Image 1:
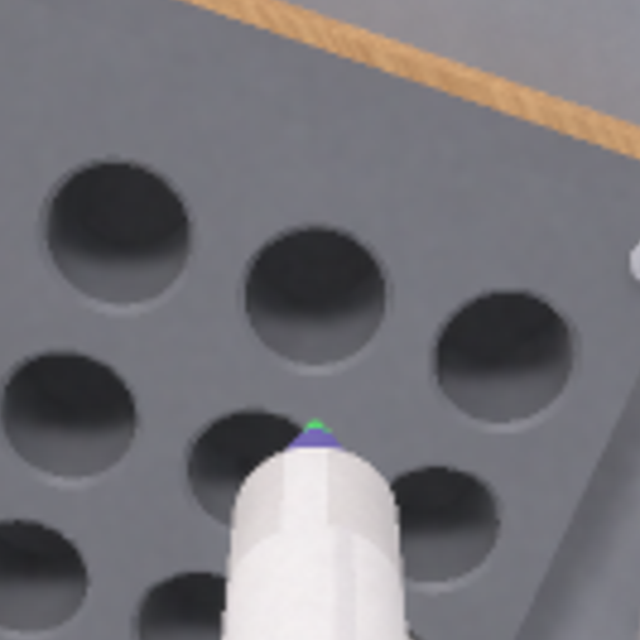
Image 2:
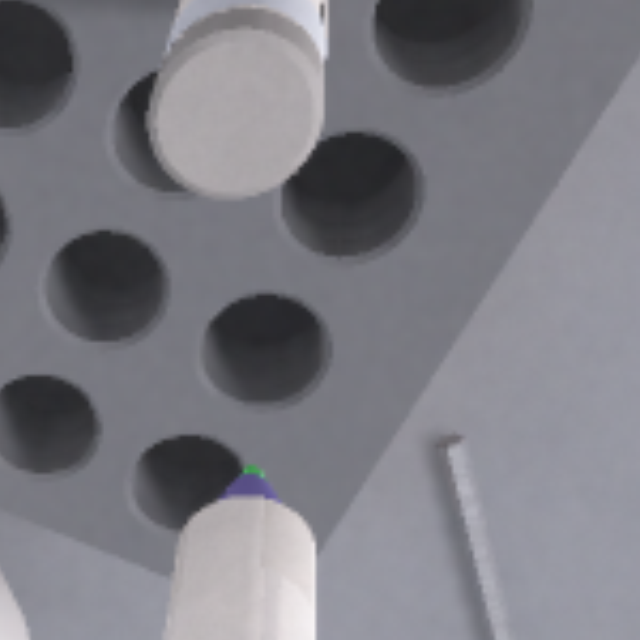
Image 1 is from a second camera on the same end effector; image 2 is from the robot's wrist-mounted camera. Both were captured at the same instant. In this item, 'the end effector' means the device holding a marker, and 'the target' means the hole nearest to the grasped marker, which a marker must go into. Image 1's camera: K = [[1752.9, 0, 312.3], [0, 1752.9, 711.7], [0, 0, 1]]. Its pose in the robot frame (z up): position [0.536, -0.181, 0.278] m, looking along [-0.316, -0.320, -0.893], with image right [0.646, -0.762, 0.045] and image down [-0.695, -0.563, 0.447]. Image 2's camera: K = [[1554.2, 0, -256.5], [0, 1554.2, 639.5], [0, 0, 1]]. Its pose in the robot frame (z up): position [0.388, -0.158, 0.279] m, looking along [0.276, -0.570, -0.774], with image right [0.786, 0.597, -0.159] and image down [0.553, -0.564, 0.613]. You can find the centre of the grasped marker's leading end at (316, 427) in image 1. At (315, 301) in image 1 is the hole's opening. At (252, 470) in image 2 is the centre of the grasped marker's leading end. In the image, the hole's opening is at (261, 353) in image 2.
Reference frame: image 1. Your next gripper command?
It's lined up and straight, so guide it straight in.
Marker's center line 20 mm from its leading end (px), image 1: (315, 506)
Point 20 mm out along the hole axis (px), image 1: (315, 359)
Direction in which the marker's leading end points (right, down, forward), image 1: [0.00, -0.56, 0.83]
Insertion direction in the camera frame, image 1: [0.00, -0.56, 0.83]
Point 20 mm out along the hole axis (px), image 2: (257, 407)
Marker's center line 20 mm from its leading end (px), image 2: (246, 540)
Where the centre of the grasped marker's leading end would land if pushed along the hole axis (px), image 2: (262, 353)
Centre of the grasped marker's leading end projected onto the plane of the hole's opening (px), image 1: (315, 301)
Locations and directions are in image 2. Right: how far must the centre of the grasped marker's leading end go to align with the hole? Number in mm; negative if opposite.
0.0
